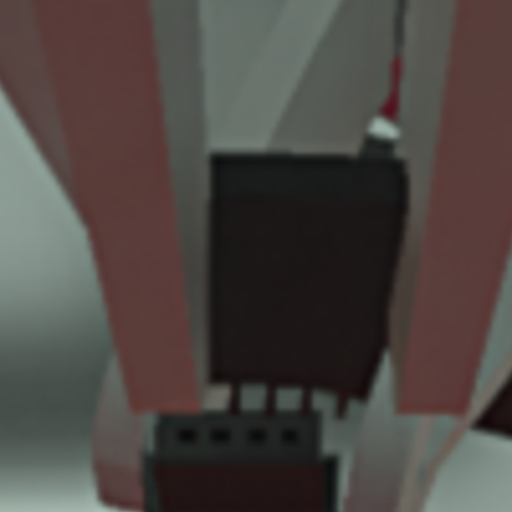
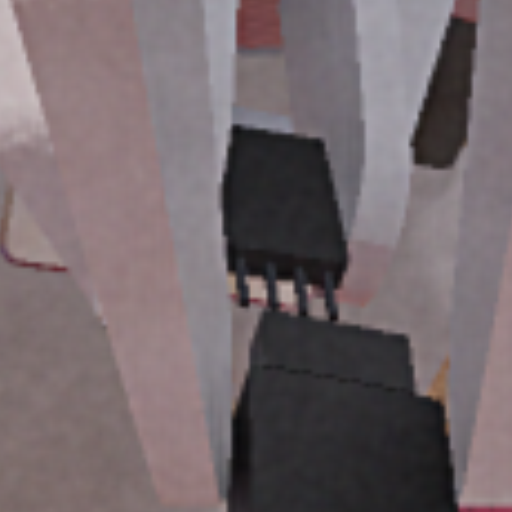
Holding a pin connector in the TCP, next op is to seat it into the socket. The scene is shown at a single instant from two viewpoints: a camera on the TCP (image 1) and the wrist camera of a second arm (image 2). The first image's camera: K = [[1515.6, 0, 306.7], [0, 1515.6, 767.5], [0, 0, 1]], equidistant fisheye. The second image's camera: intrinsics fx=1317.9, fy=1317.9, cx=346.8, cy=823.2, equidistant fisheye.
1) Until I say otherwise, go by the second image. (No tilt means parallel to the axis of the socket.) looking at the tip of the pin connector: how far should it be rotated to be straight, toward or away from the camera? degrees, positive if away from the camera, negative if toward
+2°
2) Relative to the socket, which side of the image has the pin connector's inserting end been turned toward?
Right
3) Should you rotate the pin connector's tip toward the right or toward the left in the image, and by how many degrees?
Toward the left, 4°
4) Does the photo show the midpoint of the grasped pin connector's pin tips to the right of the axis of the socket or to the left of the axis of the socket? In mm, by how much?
left, 3.1 mm
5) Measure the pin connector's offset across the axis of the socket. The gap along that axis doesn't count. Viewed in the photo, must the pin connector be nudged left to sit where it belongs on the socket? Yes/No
No
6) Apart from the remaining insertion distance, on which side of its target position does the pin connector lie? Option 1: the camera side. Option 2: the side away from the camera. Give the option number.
1
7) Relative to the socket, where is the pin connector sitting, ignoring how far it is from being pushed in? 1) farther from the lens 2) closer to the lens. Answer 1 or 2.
2
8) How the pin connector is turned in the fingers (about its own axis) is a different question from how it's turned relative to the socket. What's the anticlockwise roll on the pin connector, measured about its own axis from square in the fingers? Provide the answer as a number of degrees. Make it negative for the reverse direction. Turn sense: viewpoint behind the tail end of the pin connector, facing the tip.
0
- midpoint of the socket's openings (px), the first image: [238, 435]
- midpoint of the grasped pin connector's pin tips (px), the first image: [287, 412]
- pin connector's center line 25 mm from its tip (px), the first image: [307, 207]
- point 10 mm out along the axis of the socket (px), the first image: [233, 358]
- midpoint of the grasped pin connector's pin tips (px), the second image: [289, 311]
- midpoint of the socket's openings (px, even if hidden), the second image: [328, 339]
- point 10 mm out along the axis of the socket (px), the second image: [323, 266]
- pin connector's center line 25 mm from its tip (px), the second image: [266, 159]
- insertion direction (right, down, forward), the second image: [0.06, 0.88, -0.47]
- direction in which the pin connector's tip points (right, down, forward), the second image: [0.12, 0.86, -0.50]
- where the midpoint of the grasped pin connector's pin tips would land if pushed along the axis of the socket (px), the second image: [290, 323]
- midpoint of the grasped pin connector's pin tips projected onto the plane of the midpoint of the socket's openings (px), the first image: [287, 424]
